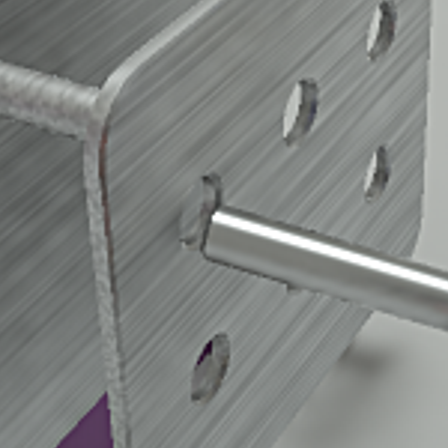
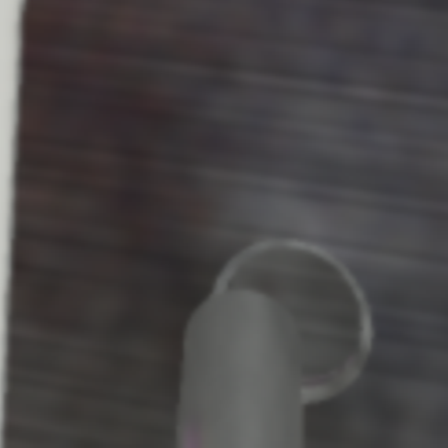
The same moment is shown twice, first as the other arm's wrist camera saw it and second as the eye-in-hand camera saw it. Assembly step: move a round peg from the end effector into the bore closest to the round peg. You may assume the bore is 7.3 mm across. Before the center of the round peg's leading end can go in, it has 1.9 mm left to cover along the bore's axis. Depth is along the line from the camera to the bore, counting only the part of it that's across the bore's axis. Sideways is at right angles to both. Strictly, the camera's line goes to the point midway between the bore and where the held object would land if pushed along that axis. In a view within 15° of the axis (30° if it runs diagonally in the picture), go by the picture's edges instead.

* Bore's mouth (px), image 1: (202, 211)

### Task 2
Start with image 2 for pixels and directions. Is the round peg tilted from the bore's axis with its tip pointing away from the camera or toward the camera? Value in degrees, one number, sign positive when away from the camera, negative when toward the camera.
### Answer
-4.0

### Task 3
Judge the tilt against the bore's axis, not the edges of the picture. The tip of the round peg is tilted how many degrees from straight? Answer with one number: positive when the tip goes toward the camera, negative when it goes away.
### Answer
+4.0°
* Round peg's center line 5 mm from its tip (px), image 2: (241, 393)

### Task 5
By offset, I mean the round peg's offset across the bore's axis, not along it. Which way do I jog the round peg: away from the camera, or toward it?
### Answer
toward

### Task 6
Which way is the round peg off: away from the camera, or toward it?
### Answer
away
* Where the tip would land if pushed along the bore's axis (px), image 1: (191, 225)
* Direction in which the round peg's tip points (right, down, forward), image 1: [-0.96, -0.28, 0.03]
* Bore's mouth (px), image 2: (290, 321)

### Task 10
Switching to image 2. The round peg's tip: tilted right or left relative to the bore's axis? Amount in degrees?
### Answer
Left, 14.0°

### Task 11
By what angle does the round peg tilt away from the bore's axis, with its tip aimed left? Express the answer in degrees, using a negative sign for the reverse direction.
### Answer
14.0
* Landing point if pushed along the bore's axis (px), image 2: (250, 321)
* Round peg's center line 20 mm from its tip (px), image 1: (398, 287)
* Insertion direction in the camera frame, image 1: [-0.92, -0.26, 0.28]
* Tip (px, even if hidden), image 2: (243, 335)
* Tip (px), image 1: (208, 230)

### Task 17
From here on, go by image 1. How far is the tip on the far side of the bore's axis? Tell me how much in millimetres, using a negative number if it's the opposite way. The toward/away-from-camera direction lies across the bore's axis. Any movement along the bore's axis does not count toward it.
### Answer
-1.3
